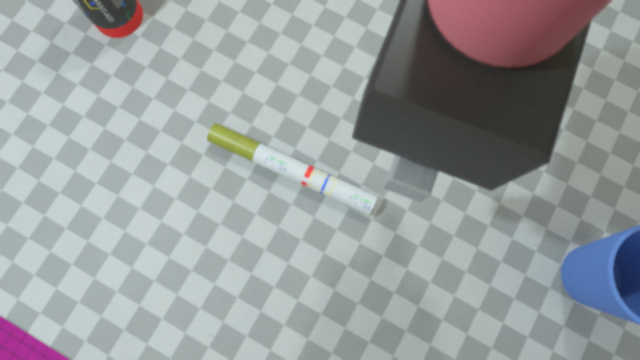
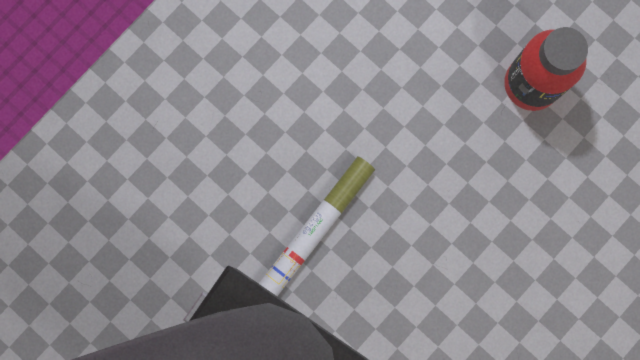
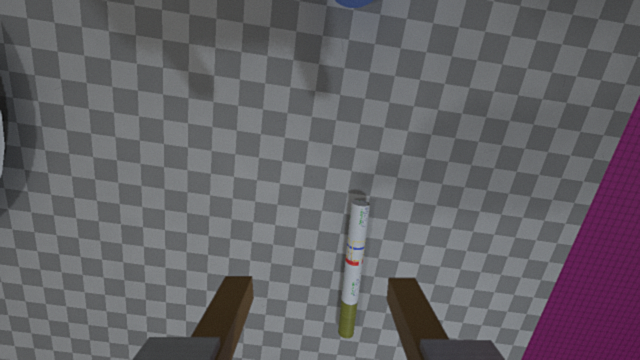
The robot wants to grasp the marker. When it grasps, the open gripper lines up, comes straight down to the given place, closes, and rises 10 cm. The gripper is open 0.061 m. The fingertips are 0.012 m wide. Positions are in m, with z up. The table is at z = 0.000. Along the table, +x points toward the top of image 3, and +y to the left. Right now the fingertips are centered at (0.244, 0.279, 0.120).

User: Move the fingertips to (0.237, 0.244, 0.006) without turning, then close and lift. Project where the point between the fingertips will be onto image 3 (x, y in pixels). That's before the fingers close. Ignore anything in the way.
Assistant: (360, 208)

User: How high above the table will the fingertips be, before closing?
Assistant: 0.006 m

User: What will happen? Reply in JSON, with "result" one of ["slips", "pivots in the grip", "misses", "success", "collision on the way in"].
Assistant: {"result": "success"}

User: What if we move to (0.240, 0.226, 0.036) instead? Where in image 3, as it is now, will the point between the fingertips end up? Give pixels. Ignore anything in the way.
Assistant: (388, 218)

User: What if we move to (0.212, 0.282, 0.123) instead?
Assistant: (312, 346)
